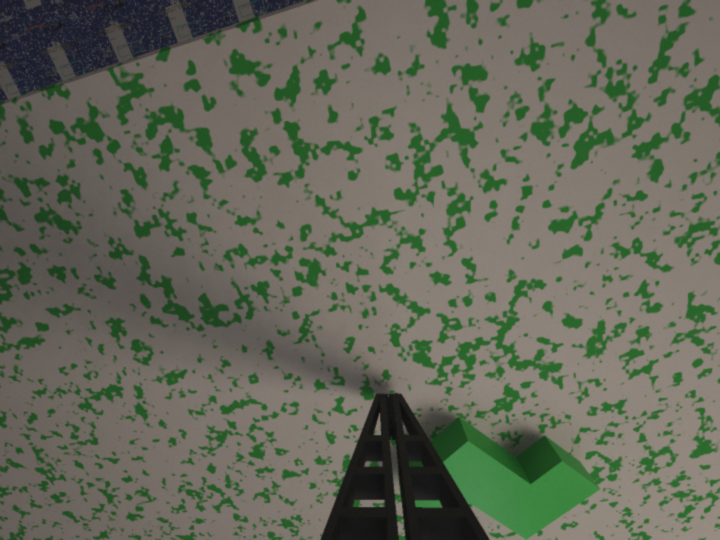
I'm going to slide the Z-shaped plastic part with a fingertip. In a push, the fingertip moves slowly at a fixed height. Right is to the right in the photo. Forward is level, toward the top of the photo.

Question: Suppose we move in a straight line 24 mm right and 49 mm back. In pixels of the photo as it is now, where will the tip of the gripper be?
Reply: (431, 476)

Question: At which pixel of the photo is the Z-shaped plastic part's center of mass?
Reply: (493, 479)

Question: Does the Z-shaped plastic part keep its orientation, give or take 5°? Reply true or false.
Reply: false
